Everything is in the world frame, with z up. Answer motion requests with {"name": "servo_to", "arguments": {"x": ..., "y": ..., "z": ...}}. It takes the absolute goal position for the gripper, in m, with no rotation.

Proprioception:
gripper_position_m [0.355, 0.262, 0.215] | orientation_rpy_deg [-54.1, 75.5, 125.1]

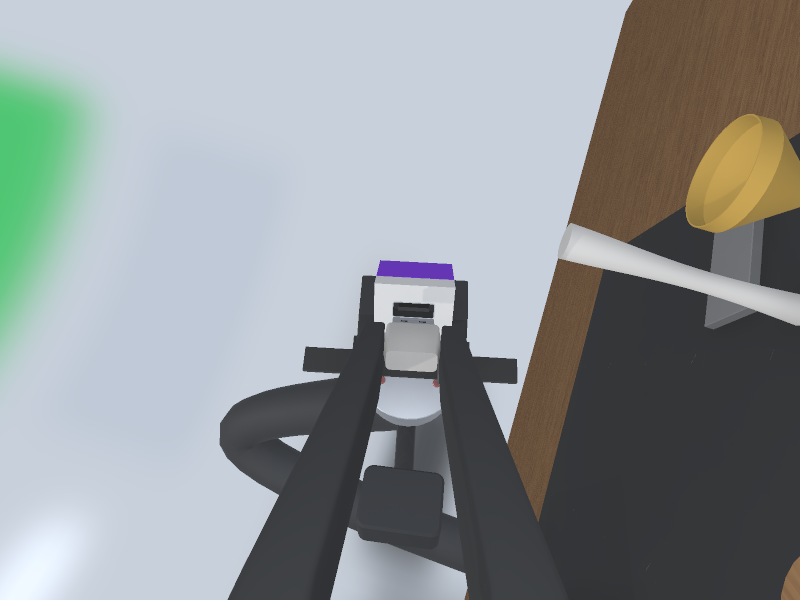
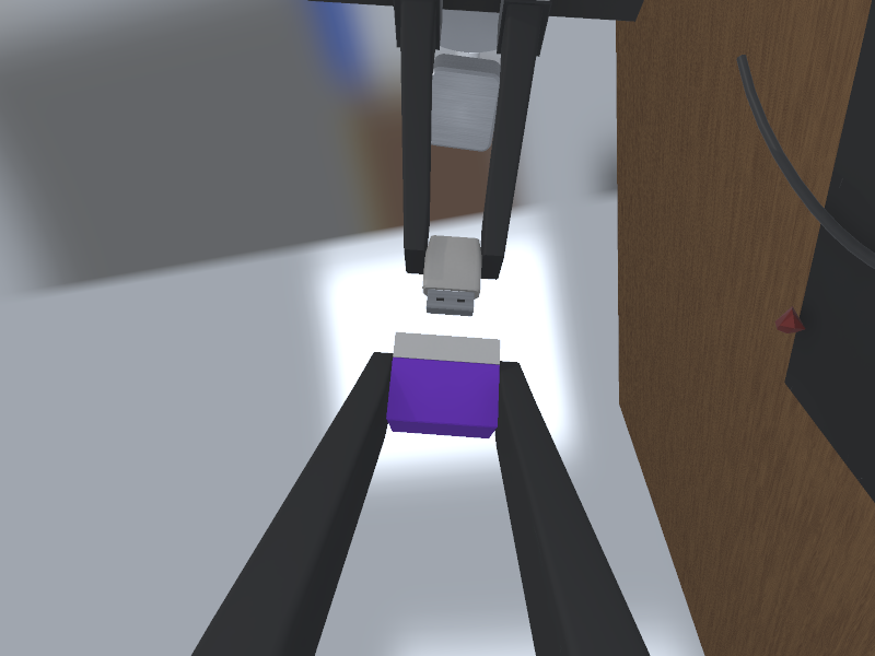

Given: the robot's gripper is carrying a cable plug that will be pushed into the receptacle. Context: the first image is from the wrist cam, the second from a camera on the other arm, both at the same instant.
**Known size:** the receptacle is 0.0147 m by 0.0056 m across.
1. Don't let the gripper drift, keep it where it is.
{"name": "servo_to", "arguments": {"x": 0.355, "y": 0.262, "z": 0.215}}
